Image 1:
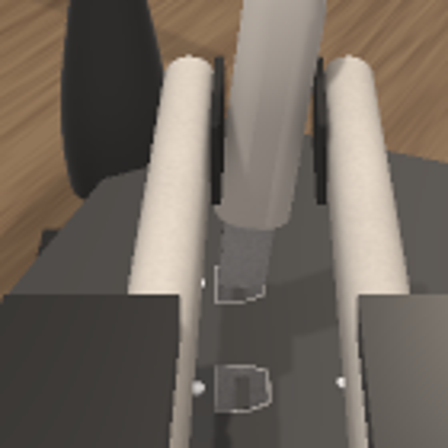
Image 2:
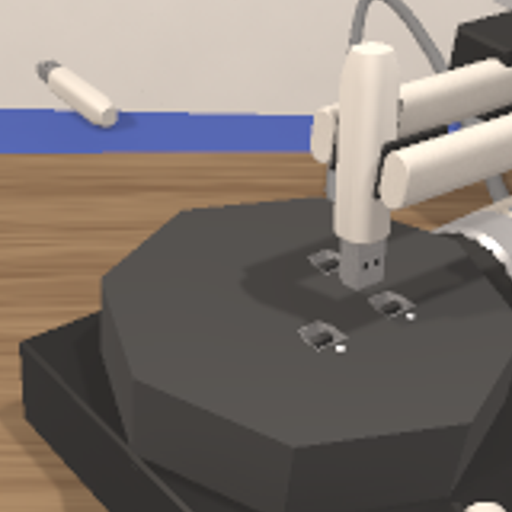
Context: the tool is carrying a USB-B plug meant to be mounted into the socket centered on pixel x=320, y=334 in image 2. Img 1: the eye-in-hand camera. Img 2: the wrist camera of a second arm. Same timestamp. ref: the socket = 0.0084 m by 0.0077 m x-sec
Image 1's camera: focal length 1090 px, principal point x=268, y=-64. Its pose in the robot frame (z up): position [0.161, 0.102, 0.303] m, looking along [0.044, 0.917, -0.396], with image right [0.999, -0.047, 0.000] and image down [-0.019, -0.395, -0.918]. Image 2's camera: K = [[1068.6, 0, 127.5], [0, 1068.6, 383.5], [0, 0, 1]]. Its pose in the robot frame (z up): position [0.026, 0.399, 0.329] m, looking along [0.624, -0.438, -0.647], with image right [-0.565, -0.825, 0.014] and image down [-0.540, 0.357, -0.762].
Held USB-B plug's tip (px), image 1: x=241, y=271
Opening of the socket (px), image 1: x=238, y=283
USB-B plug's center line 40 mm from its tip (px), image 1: x=277, y=47
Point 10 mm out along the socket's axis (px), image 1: x=238, y=235
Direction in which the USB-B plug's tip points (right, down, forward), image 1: [-0.14, 0.91, 0.38]
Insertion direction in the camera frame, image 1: [0.00, 0.92, 0.40]
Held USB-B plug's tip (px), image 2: x=359, y=280
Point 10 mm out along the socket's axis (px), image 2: x=326, y=299
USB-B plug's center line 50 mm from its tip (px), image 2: x=370, y=66
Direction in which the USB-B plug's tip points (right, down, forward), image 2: [0.07, 0.83, 0.56]
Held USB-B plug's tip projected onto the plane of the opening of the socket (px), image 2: x=351, y=319
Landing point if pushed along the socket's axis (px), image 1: x=242, y=327

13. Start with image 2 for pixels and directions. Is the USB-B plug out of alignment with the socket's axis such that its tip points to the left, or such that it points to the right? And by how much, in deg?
Right, 6 deg

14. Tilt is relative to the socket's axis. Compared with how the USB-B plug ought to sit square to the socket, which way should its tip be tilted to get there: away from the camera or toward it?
Away from the camera

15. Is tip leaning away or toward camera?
toward

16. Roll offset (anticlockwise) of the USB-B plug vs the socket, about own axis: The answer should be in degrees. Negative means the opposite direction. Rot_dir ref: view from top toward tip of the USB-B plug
-3

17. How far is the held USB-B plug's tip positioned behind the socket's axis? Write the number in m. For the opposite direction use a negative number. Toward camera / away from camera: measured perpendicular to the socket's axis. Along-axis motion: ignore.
0.0079

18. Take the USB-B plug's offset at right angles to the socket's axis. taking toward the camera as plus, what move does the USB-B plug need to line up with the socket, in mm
+7.9 mm

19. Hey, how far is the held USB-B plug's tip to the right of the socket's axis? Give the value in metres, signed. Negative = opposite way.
0.0065

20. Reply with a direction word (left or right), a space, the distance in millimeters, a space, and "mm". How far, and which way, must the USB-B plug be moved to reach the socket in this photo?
left 6.5 mm
